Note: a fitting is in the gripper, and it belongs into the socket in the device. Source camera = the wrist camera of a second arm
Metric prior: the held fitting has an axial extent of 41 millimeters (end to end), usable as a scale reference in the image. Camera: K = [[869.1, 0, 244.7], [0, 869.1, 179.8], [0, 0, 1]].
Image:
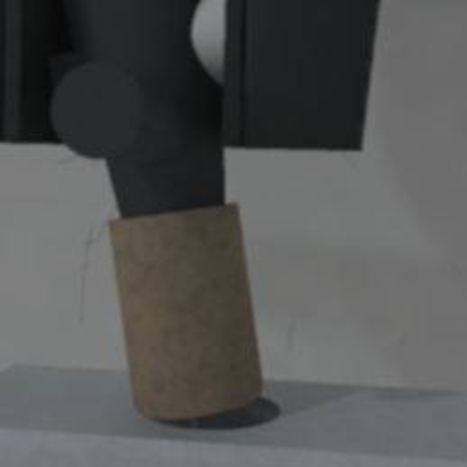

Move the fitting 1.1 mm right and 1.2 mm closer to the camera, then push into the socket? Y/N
No. That move goes the wrong way. Swing the fitting's tail end 9.3° right and 2.5° closer to the camera, pivoting on its tip. Shift the fitting 1.1 mm right and 1.2 mm farther from the camera. Then guide it straight in.
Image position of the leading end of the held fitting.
[199, 400]
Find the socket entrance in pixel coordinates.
[212, 408]
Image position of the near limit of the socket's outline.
[212, 430]
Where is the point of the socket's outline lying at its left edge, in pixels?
[143, 407]
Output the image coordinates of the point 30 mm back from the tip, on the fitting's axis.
[150, 49]
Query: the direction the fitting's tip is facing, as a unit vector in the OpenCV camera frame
[0.14, 0.99, -0.01]
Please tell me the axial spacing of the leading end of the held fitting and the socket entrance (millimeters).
1.0 mm
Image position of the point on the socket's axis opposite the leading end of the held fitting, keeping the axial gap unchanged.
[212, 396]
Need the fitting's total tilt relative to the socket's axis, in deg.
9.6°
